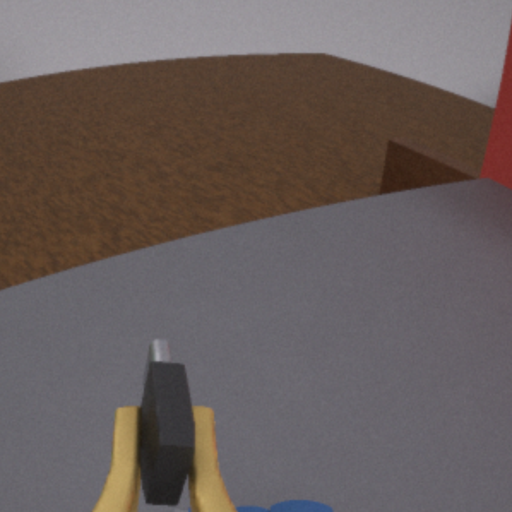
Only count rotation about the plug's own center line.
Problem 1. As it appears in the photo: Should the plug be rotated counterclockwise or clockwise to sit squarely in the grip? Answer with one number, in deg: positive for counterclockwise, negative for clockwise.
+11
